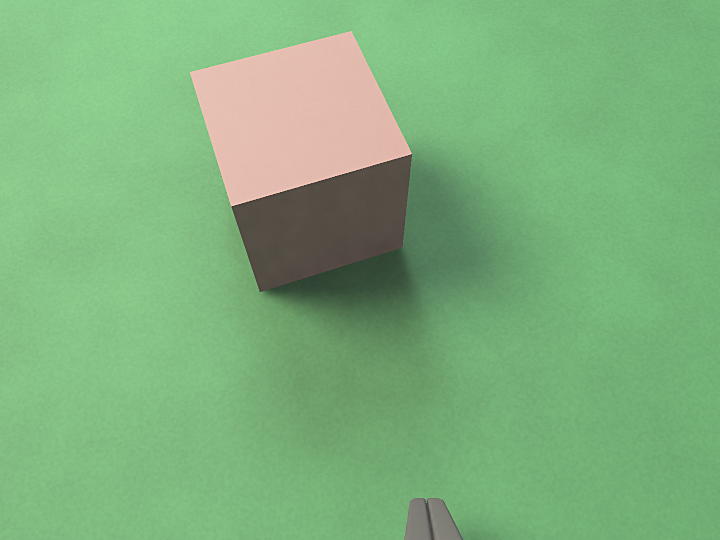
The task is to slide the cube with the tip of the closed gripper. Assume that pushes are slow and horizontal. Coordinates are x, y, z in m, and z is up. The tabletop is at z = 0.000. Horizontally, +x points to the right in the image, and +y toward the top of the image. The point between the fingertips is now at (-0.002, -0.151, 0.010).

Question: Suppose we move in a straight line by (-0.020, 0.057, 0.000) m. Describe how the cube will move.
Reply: It slides along with almost no turn.

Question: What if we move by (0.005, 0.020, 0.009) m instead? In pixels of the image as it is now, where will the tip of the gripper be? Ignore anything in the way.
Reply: (454, 370)

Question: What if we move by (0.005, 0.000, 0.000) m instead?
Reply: (458, 509)
